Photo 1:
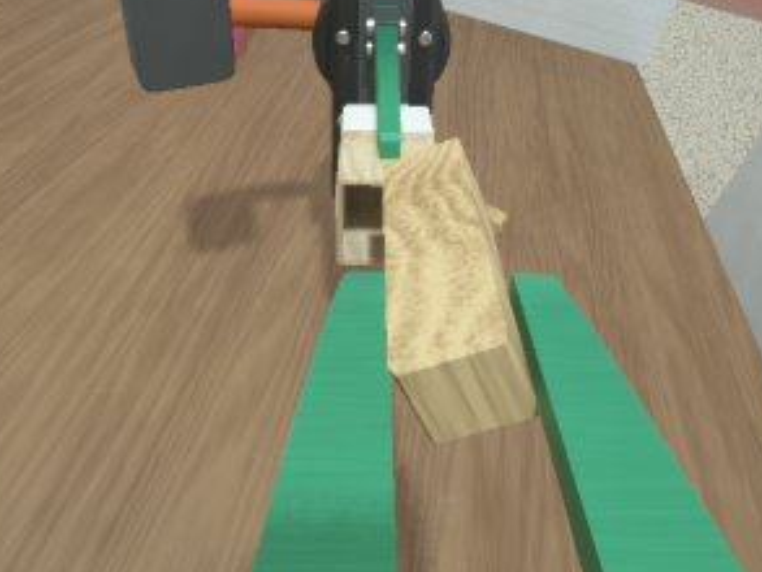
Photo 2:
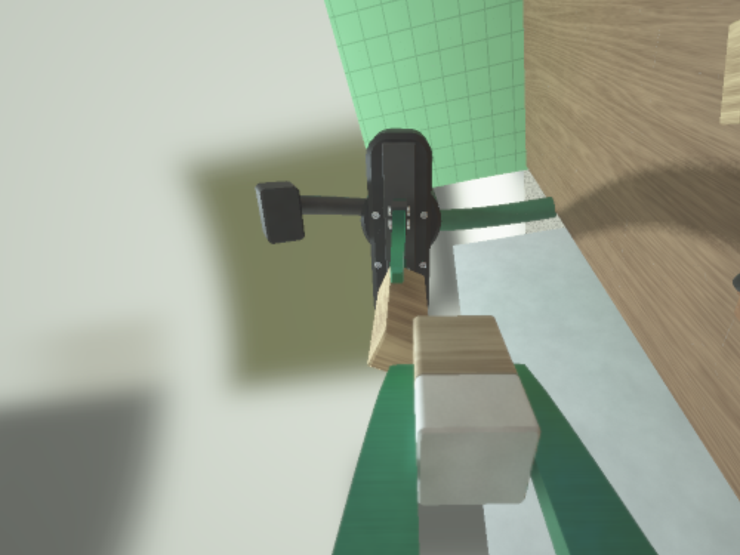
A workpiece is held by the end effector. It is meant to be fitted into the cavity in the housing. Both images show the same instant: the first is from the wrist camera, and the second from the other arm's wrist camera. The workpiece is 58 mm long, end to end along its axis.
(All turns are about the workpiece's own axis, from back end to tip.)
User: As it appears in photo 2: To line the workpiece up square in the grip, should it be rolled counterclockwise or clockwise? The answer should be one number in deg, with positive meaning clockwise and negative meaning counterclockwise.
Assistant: -24.2

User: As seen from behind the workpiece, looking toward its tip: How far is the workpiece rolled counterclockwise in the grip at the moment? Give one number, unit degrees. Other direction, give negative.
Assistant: 24.2
